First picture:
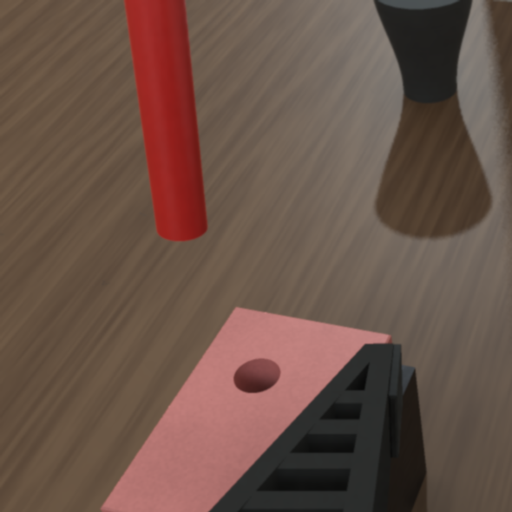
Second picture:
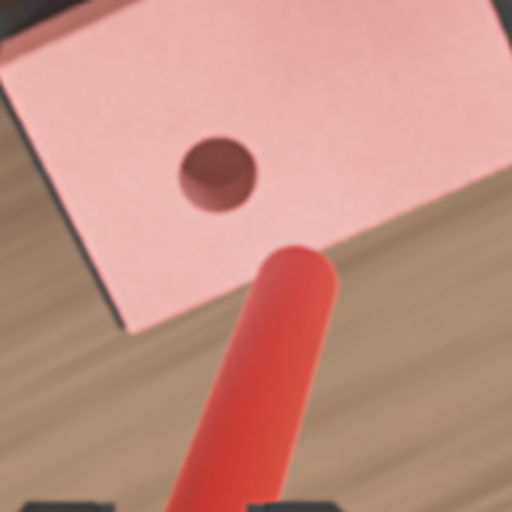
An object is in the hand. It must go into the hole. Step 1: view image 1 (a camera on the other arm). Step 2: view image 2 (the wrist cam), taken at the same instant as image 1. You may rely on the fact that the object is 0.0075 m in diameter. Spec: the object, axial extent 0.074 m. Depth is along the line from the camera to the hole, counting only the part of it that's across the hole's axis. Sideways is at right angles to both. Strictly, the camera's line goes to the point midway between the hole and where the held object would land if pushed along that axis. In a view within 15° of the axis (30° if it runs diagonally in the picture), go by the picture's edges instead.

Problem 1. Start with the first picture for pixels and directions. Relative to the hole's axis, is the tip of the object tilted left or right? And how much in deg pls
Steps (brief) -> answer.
Tip at (182, 228)
30 mm back along its center line: (158, 29)
If it were straight, that would be at (121, 40)
The difference has a component of 39.1 px right
At about 8.03 px/mm, that's 39.1 / 8.03 = 4.9 mm
Its tail end leans asin(4.9 / 30) = 9° that way, so its tip points left
Final answer: 9 deg left
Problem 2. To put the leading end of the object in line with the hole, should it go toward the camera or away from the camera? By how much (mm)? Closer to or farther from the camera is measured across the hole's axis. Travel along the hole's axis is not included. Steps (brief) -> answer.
The first picture: tip at (182, 228), hole at (257, 375)
The second picture: tip at (296, 283), hole at (218, 175)
Let g be the gap along the axis, d the offset away from the first picture's camera, and s the offset to the right in the first picture
s ≈ -4.5 mm
In the first picture it looks 24.4 mm out along the axis: 0.7 g + 0.71 d + 0.01 s = 24.4
In the second picture it looks 5.9 mm across the axis (right is positive): -0.56 d - 0.83 s = 5.9
Solving: g = 38.8 mm, d = -3.9 mm
Final answer: 3.9 mm away
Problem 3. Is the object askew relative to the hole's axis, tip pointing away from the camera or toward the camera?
Toward
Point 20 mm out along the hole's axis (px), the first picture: (233, 295)
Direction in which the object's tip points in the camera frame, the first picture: [-0.08, 0.79, 0.61]
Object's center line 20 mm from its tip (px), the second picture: (270, 360)
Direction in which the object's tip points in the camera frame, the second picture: [0.17, -0.40, 0.90]
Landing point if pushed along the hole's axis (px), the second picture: (271, 161)
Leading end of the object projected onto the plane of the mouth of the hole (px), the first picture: (237, 397)
